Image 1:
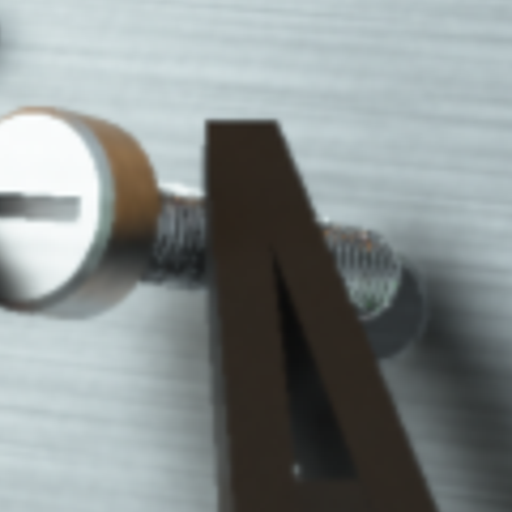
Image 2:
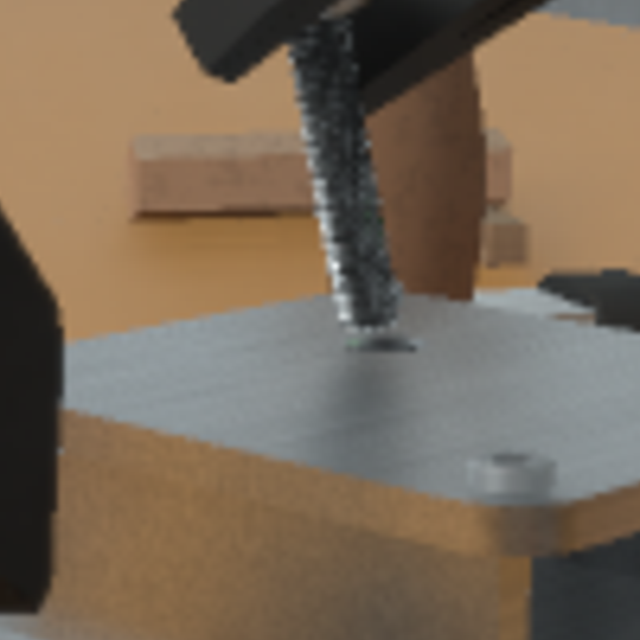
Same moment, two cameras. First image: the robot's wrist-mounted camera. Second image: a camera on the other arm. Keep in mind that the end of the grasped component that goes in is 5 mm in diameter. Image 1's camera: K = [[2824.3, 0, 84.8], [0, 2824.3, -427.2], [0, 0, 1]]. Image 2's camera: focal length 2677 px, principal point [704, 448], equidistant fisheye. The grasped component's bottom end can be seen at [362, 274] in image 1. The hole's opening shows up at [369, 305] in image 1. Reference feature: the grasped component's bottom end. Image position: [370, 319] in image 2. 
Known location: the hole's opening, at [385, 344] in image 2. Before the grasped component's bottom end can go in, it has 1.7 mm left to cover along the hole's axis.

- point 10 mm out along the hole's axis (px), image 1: [329, 284]
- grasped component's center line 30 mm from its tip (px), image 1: [36, 209]
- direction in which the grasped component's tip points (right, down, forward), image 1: [0.58, 0.29, 0.76]
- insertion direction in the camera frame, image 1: [0.30, 0.34, 0.89]
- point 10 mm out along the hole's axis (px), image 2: [387, 216]
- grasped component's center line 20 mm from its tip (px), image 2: [325, 82]
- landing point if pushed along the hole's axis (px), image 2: [370, 341]
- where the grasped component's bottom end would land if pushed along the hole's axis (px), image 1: [369, 278]
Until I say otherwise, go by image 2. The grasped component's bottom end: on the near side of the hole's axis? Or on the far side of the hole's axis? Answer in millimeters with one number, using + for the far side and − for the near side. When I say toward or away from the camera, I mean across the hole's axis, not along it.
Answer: 1
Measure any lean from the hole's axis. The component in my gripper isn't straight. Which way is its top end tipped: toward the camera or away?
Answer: Toward the camera.
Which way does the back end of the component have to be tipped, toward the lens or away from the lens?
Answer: Away from the lens
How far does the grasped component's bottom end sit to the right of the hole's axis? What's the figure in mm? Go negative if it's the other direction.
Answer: -1
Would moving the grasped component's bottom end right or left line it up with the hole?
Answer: right
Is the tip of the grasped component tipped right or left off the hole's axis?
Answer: right
